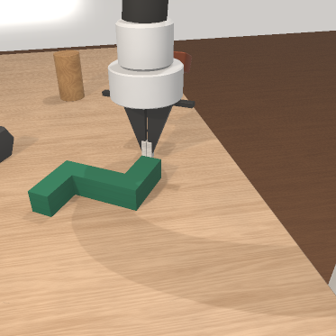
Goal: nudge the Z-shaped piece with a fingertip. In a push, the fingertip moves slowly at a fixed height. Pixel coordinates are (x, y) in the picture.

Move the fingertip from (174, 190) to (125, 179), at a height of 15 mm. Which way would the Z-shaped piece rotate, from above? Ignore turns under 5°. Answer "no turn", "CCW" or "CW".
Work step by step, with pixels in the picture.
In the picture, it goes mostly left.
The center of mass is at (99, 184).
The push's line passes above the center of mass.
Pushing left, above the center of mass, turns it counterclockwise.
Answer: CCW
